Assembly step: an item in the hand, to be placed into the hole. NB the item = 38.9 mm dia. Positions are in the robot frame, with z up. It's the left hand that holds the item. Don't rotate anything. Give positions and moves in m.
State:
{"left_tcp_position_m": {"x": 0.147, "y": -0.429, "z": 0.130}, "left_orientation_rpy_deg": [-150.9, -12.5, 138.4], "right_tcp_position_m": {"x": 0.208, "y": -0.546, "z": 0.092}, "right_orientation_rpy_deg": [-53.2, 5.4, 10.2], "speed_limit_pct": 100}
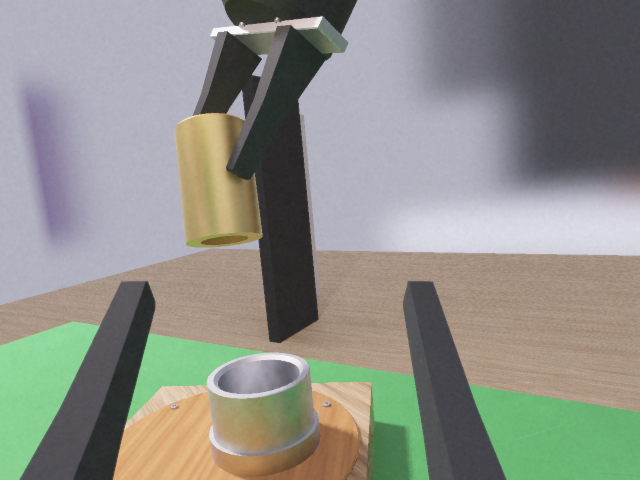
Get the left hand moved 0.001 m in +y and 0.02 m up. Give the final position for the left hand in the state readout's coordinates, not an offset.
{"x": 0.147, "y": -0.428, "z": 0.150}
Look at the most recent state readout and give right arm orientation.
[-53.2, 5.4, 10.2]
